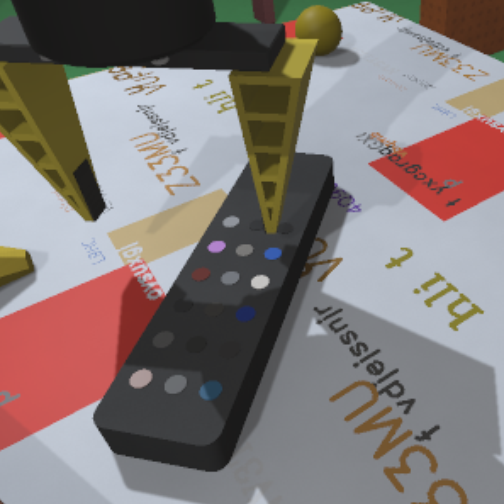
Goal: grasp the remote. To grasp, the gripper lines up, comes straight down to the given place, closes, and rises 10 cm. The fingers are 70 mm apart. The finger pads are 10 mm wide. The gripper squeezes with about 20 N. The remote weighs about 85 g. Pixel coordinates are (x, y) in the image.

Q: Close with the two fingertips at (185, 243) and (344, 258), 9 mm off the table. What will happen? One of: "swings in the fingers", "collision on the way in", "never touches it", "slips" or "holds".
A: holds
